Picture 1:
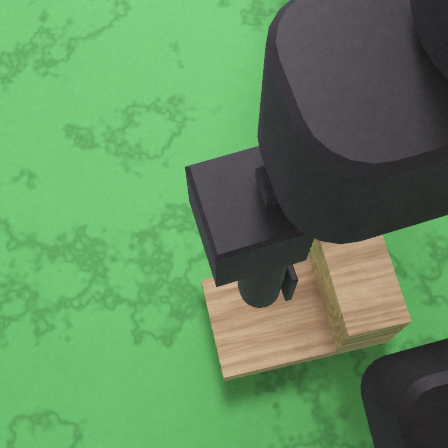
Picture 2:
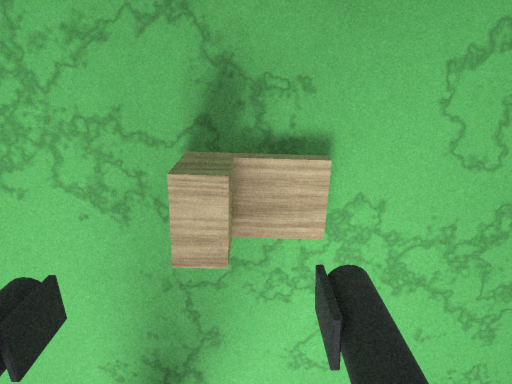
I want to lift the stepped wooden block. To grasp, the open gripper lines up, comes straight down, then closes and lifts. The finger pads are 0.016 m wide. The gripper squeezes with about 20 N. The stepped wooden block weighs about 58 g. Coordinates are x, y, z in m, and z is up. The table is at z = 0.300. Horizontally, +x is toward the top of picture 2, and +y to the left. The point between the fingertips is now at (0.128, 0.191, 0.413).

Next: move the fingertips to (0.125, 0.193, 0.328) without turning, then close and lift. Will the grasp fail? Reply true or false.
false
